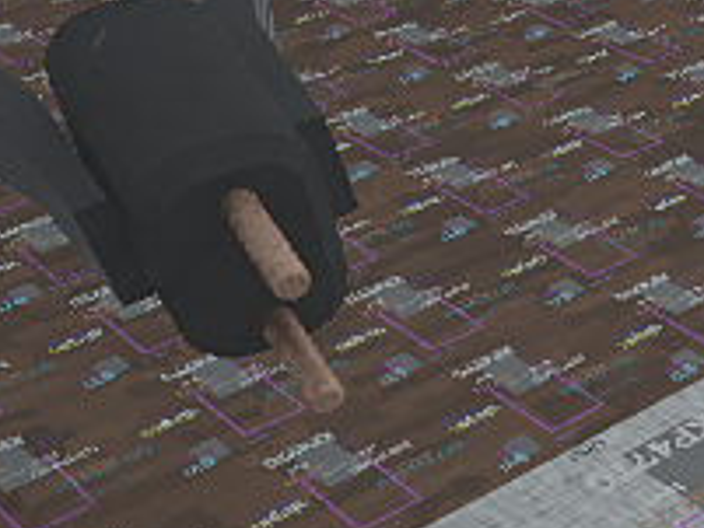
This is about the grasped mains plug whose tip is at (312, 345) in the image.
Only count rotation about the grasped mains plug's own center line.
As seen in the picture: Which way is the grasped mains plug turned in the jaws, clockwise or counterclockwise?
Clockwise
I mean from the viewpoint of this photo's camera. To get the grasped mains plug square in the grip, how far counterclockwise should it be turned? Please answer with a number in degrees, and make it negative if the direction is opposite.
4.2
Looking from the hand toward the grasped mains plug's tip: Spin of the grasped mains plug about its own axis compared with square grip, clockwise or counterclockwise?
Counterclockwise
